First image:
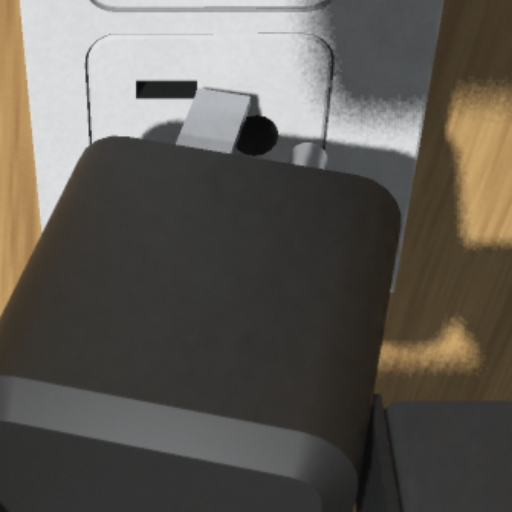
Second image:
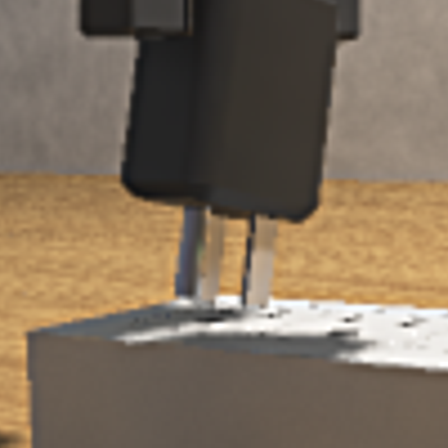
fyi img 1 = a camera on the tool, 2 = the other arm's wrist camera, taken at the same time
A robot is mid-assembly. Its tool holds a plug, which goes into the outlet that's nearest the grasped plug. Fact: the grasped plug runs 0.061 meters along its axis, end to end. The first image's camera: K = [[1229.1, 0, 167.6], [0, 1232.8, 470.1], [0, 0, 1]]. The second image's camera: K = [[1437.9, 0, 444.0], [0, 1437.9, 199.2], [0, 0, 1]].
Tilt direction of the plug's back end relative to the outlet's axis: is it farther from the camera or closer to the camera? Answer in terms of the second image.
Farther
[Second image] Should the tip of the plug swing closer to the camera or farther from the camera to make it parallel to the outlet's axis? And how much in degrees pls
Farther, 9 degrees
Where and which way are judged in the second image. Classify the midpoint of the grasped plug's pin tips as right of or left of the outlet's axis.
Left
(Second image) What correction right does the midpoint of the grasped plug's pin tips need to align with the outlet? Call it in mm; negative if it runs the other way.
3.9
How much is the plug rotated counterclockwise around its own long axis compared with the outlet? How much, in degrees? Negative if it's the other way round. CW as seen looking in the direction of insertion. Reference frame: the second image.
-3
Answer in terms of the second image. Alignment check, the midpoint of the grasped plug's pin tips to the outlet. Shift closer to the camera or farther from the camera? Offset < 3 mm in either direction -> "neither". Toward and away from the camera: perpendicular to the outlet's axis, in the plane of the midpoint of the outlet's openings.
Farther
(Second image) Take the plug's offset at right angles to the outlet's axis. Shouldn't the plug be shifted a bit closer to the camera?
No
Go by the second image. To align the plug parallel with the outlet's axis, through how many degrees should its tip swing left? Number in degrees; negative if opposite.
-9
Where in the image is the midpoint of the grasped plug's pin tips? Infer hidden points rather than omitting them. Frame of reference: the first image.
(261, 150)
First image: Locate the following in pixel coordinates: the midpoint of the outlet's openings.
(207, 135)
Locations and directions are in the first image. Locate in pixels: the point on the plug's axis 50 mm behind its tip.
(171, 433)
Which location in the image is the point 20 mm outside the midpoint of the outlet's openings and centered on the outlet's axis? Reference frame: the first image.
(211, 234)
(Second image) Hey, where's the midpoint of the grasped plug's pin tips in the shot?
(208, 302)
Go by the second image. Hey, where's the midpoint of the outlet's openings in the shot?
(231, 316)
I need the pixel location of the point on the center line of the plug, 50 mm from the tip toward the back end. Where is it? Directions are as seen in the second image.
(241, 33)
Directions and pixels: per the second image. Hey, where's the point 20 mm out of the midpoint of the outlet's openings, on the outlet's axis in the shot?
(227, 209)
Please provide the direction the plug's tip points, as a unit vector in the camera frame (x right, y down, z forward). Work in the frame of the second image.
[-0.10, 0.99, -0.11]
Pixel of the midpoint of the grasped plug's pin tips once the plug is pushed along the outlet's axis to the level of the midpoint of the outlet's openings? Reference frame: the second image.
(209, 321)
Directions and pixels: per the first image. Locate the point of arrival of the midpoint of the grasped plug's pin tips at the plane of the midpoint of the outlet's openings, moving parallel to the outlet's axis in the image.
(260, 133)
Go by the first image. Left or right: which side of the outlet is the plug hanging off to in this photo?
right
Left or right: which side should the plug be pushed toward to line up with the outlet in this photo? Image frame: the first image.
left
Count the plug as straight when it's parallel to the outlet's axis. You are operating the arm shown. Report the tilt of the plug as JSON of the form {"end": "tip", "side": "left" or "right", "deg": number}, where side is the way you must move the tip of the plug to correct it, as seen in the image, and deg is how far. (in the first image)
{"end": "tip", "side": "left", "deg": 13}
